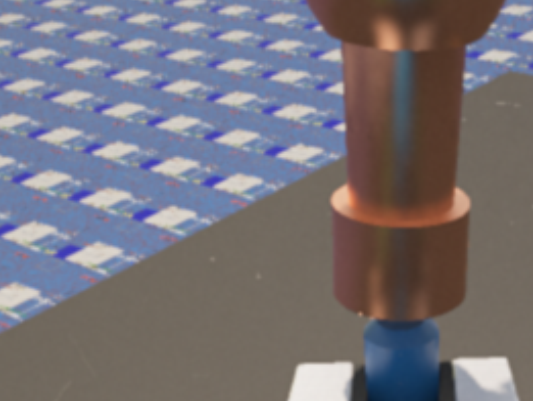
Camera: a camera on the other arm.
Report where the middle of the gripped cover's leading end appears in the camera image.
(399, 292)
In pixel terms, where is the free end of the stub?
(400, 318)
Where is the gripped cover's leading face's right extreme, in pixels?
(465, 292)
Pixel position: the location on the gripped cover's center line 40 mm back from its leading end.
(404, 15)
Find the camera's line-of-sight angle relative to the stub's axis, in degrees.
60.5°
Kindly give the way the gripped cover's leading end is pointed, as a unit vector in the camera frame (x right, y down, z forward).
[-0.05, 0.88, 0.47]
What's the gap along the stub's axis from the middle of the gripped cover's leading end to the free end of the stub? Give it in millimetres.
4.5 mm
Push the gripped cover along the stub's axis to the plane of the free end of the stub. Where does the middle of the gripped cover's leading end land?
(400, 319)
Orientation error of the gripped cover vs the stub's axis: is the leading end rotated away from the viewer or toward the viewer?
toward
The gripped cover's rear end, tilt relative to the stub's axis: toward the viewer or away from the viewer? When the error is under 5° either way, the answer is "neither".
neither
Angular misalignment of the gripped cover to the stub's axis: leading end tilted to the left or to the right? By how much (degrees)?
left, 3.0°
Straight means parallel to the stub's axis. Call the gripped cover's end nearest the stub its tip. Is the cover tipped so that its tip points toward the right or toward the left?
Its tip points toward the left.
